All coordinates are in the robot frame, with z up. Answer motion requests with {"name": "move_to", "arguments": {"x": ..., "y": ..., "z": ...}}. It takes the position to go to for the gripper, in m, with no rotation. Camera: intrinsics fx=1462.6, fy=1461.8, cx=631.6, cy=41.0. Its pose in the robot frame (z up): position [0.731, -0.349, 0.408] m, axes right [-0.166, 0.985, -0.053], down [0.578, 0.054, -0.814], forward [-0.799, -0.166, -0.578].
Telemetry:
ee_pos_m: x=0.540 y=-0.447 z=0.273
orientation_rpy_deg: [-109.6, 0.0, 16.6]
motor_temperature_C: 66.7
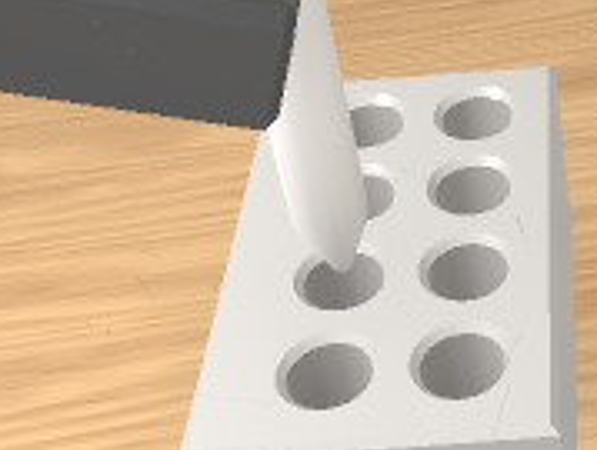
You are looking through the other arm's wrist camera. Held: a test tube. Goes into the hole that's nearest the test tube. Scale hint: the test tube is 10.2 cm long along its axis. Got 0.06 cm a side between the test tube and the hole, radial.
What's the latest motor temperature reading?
66.7 C
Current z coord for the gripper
0.273 m
